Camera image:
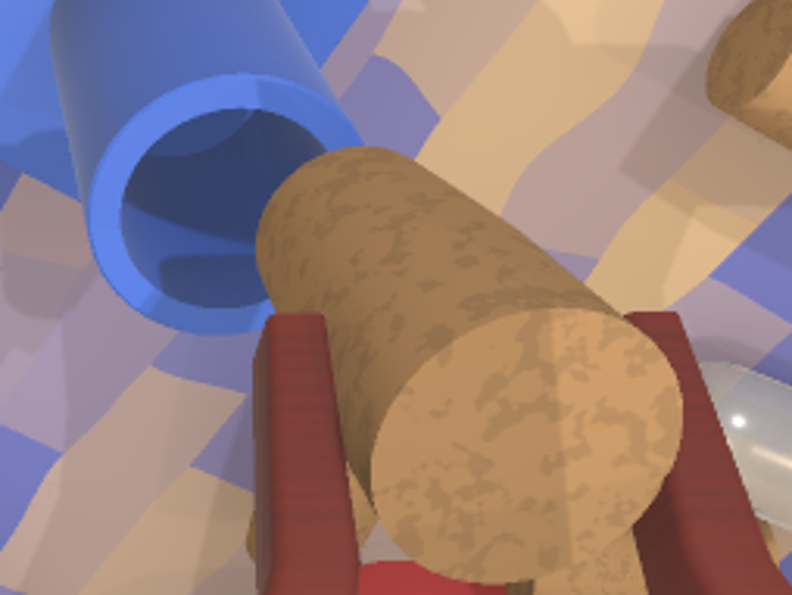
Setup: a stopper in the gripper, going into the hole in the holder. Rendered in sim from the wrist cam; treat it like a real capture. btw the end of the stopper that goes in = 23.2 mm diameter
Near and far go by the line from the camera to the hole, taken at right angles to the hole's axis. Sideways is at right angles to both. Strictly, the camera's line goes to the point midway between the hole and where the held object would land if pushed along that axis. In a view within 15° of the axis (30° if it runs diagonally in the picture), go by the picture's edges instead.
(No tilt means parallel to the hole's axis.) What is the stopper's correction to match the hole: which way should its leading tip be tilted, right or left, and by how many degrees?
Right, 6 degrees

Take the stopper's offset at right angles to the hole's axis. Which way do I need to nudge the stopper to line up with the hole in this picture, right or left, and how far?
Left, 10 mm
